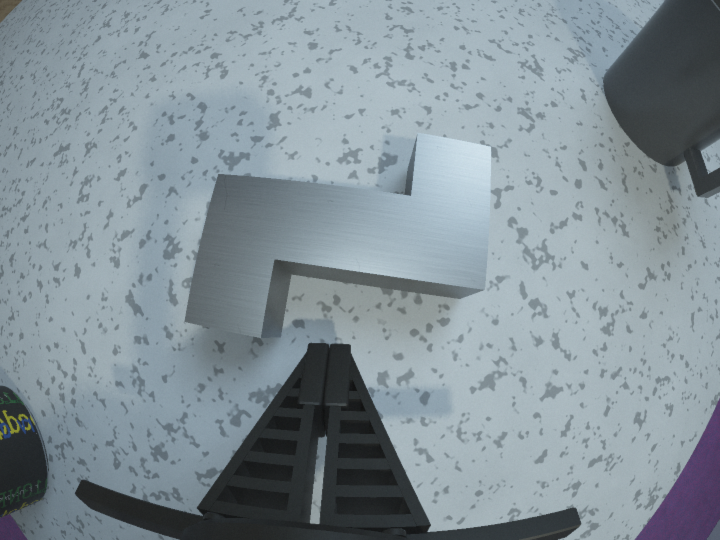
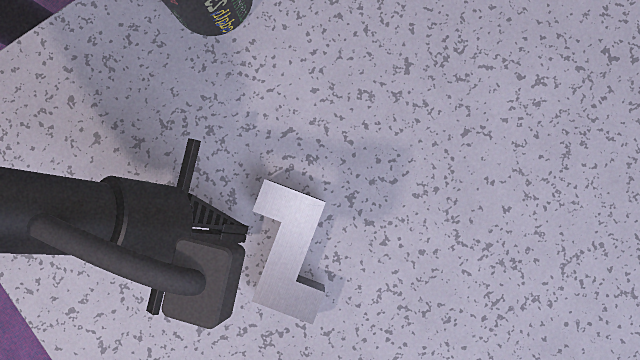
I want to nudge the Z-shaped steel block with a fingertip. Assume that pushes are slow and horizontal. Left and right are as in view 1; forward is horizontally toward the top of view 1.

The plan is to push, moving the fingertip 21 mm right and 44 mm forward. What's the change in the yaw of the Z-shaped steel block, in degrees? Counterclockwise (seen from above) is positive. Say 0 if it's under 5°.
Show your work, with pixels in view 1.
The push goes from (330, 361) to (388, 239).
In view 1, it goes mostly up.
The center of mass is at (345, 238).
The push's line passes right of the center of mass.
Pushing up, right of the center of mass, turns it counterclockwise.
Answer: 16
